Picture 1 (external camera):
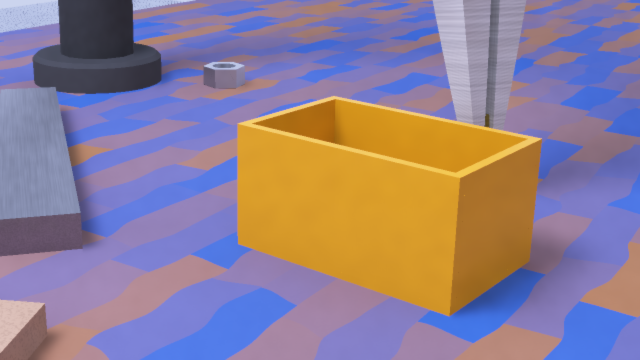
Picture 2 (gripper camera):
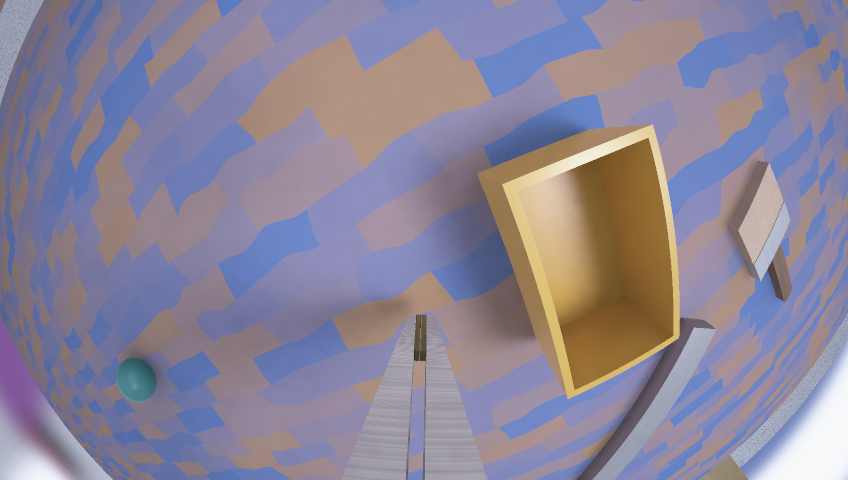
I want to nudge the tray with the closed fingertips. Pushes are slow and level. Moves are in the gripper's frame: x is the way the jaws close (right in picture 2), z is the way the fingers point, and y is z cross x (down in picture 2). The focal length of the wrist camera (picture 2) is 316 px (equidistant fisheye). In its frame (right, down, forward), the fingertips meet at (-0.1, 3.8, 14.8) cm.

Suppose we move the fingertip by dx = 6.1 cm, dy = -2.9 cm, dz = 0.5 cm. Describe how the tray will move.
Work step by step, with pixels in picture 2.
The push goes from (421, 319) to (552, 265).
In picture 2, it goes mostly right.
The center of mass is at (584, 254). Projected to the push's height, it's at (580, 252).
The push's line passes through the center of mass.
Pushing right, through the center of mass, slides it with almost no turn.
Answer: It slides along with almost no turn.
